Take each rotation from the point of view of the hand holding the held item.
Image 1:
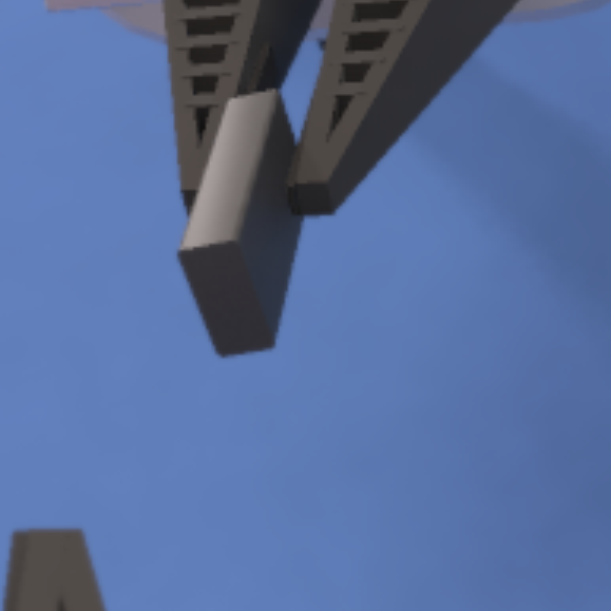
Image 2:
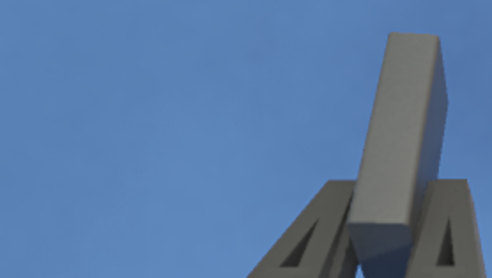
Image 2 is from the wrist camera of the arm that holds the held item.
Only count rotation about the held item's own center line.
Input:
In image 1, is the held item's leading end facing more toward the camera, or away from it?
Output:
toward
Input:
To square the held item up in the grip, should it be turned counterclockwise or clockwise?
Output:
counterclockwise
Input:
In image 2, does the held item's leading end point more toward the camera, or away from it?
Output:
away
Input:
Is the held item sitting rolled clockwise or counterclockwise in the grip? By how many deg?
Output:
clockwise, 7°
